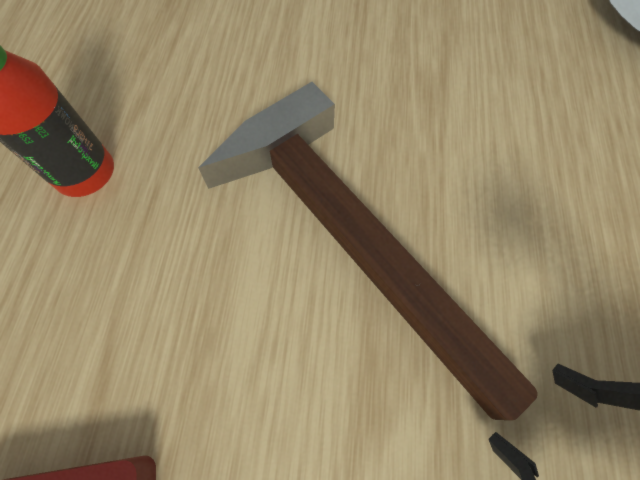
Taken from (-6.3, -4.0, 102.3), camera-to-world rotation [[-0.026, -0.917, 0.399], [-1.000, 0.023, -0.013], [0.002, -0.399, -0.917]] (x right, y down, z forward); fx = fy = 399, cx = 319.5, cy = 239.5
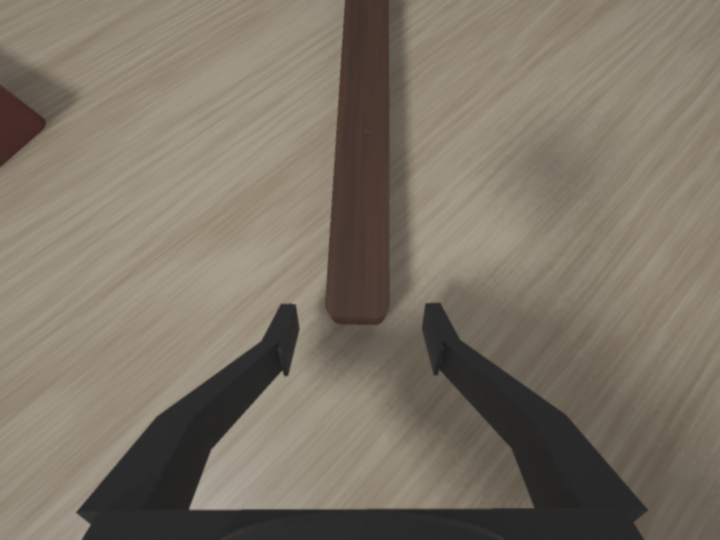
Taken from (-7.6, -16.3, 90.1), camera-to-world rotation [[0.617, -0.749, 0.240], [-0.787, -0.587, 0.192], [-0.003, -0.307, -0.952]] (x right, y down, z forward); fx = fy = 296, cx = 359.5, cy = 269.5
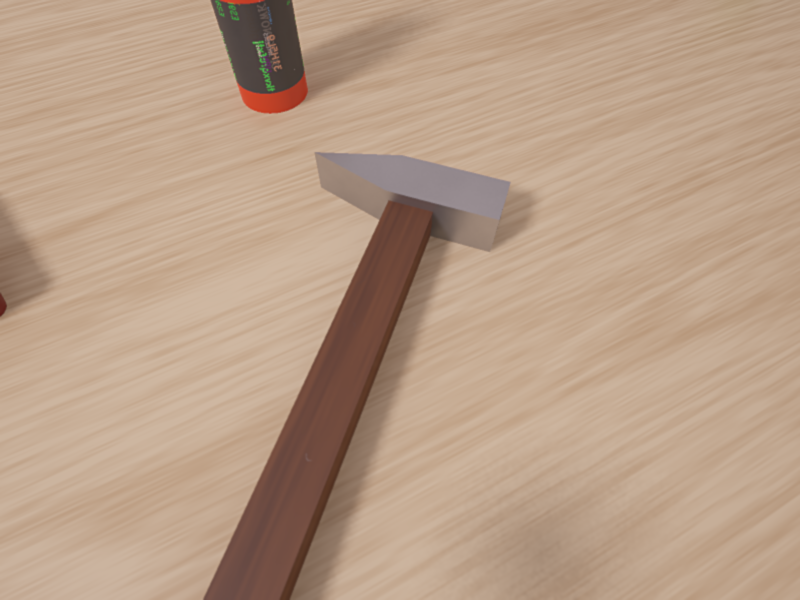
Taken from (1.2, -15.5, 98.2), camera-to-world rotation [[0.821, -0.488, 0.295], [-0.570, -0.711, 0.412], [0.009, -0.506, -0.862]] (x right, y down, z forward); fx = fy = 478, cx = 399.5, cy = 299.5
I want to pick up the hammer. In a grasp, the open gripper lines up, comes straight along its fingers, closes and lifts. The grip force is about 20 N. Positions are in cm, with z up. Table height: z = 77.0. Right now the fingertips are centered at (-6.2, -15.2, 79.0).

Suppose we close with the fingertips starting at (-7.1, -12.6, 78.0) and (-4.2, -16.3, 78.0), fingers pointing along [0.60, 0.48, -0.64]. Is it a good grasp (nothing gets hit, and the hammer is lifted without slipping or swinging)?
No.
